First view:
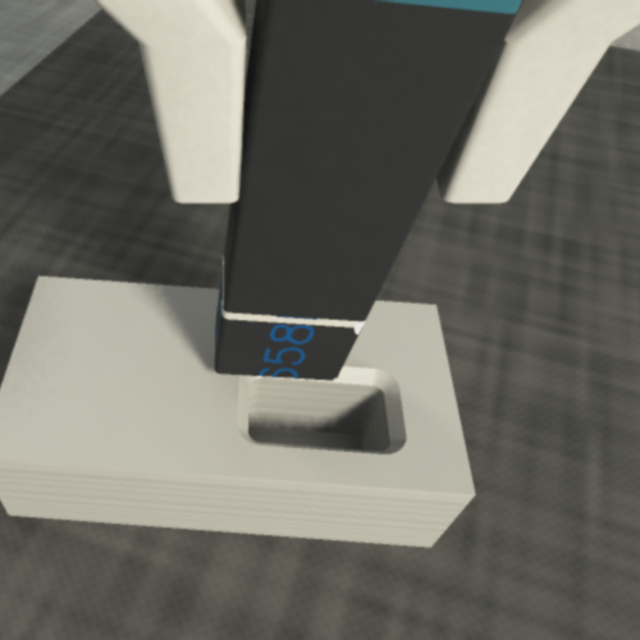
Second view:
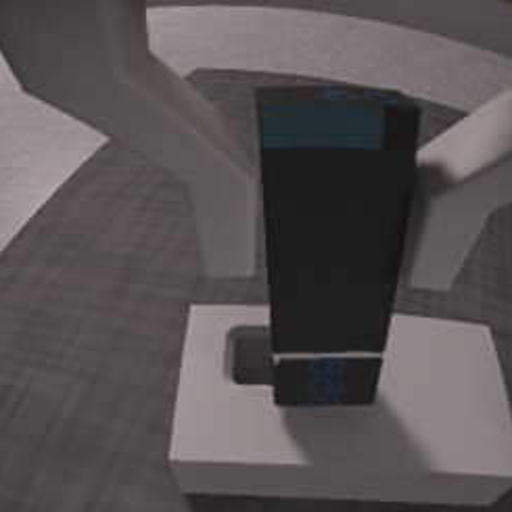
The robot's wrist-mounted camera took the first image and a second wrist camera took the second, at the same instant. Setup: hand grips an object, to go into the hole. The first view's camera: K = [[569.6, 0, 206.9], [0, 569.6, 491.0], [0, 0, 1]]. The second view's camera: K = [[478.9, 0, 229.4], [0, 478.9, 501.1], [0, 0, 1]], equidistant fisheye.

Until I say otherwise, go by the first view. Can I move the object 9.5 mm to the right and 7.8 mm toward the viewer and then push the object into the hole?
No. Tilt the object's tail end 4° to the left and 8° away from the viewer, pivoting on its tip. Twist it 3° clockwise, as seen from its tail end. Then make that move, and slide it straight in.

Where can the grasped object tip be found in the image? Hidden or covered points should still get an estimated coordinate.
(275, 349)

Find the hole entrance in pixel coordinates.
(320, 405)

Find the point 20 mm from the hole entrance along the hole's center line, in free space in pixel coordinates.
(349, 310)

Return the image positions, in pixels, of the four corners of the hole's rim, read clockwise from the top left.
(251, 368), (386, 378), (395, 445), (248, 434)

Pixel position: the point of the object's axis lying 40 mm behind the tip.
(343, 118)

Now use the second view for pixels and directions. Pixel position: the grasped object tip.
(322, 385)

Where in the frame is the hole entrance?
(284, 355)

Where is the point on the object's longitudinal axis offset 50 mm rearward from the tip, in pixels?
(333, 156)

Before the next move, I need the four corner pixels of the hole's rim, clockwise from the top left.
(234, 330), (334, 334), (338, 384), (230, 379)

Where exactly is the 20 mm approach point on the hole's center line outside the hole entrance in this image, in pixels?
(288, 293)

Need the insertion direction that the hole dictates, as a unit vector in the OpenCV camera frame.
[0.06, 0.34, 0.94]

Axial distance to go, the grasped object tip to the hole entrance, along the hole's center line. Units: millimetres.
2.6 mm

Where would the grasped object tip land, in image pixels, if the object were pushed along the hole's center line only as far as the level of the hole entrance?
(320, 391)

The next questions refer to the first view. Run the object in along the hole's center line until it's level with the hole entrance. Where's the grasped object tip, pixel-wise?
(273, 360)
